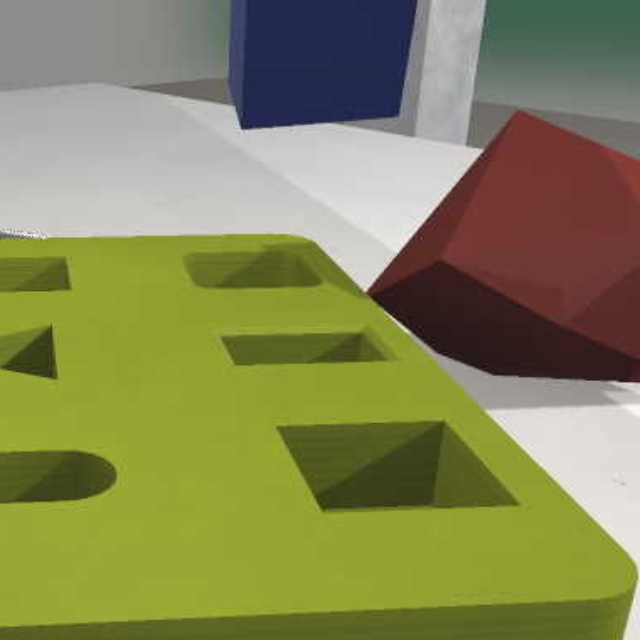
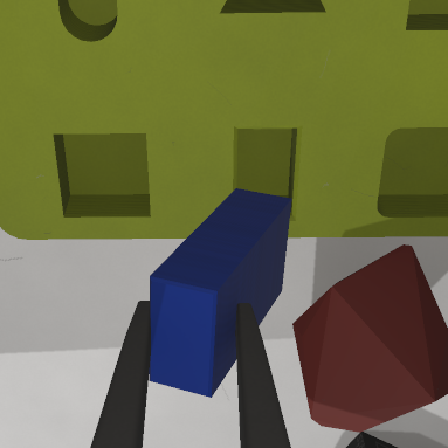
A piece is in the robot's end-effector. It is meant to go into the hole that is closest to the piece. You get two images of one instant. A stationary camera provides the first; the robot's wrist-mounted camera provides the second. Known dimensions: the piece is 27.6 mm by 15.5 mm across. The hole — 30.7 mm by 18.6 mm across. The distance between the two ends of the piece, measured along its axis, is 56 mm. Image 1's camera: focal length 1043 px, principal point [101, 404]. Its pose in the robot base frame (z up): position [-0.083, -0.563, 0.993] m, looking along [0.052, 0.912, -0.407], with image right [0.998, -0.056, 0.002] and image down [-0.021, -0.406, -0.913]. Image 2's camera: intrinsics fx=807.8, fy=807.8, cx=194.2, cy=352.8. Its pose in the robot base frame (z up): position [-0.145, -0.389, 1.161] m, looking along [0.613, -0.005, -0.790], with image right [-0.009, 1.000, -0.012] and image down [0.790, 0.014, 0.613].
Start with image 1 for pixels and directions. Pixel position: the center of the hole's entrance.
[303, 343]
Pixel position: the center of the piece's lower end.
[310, 103]
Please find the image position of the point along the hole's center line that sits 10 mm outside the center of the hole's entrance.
[307, 296]
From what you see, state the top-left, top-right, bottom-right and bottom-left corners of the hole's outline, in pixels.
[219, 330], [363, 326], [392, 358], [237, 362]
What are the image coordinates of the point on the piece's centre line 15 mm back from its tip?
[318, 23]
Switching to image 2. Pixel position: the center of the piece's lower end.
[260, 239]
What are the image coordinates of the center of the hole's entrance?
[265, 175]
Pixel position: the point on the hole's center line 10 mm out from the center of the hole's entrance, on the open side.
[267, 189]
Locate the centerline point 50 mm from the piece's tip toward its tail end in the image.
[191, 326]
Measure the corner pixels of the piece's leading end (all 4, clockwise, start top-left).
[239, 190], [289, 199], [280, 287], [233, 277]
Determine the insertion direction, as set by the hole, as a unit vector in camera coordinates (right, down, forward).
[0.01, -0.61, 0.79]
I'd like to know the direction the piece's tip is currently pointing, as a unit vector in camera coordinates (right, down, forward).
[0.38, -0.50, 0.78]
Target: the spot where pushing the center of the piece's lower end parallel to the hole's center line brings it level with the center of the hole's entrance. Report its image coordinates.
[252, 165]
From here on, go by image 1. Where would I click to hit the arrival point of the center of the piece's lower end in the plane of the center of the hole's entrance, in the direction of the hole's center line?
[290, 352]
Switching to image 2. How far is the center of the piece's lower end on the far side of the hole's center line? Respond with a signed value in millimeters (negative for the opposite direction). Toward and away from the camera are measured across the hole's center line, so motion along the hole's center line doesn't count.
-4.2
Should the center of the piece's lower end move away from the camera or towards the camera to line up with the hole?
away
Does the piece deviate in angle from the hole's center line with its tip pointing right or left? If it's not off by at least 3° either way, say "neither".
right
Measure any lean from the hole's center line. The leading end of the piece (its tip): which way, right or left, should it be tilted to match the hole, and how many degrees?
Left, 20°
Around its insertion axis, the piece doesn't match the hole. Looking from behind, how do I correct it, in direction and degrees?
Counter-clockwise by 2°
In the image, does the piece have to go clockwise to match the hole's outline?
No.
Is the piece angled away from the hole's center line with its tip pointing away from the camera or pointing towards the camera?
away
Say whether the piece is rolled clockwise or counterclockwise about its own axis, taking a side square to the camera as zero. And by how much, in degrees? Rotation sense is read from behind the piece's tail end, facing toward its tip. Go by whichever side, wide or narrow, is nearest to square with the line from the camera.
counterclockwise, 30°
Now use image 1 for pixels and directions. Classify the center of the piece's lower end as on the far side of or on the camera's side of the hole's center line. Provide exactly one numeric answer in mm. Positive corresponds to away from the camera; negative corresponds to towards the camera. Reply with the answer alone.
-5.3
